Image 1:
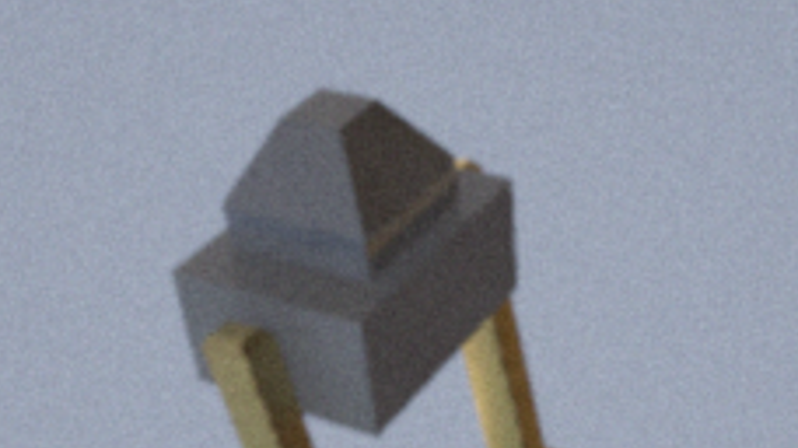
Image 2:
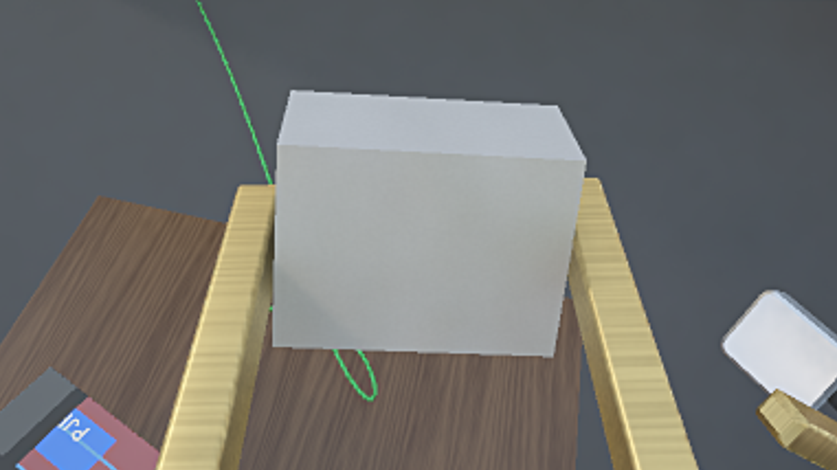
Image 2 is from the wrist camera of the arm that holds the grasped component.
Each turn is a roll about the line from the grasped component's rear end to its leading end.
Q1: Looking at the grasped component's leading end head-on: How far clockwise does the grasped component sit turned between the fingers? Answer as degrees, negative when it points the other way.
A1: -6
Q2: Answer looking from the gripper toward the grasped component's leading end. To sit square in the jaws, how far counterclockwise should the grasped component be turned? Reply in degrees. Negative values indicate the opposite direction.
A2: 6
